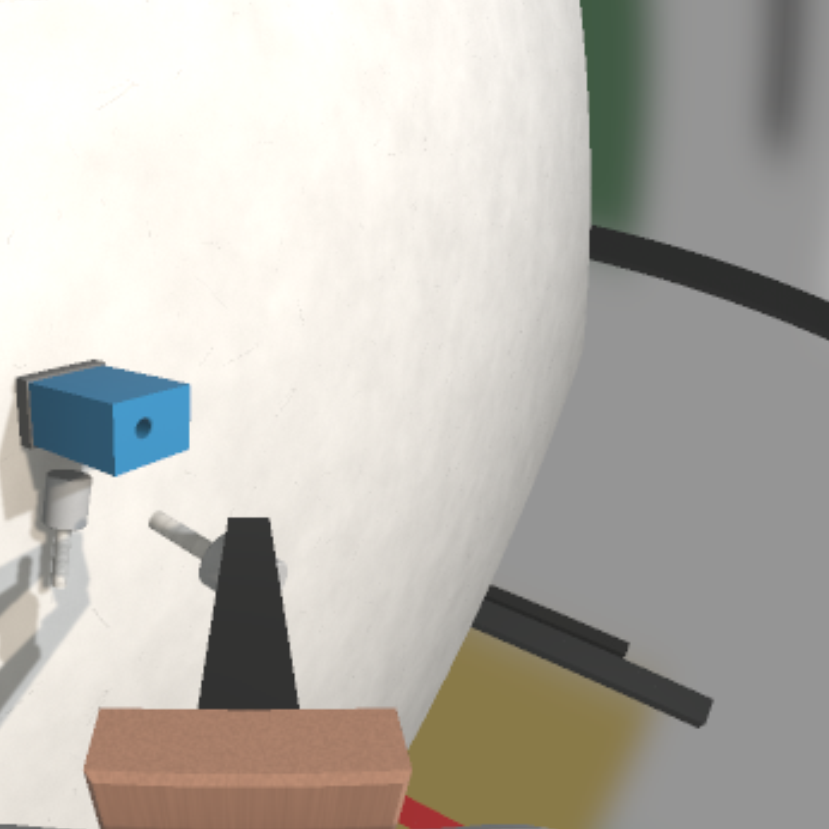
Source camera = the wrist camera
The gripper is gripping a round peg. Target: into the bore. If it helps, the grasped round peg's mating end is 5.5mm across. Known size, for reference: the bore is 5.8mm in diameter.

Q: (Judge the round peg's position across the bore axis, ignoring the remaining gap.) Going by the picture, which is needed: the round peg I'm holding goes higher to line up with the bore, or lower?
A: higher

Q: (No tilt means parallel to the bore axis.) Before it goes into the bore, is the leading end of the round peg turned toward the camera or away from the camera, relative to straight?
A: toward

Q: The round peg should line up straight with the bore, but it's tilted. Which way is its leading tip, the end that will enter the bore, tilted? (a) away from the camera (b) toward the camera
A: b

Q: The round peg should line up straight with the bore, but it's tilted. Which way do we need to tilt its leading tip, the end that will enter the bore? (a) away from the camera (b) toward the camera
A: a

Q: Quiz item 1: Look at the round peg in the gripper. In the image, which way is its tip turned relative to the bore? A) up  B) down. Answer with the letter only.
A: A

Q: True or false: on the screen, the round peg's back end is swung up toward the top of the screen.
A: False

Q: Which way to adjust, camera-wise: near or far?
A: Near.

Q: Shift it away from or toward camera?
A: Toward
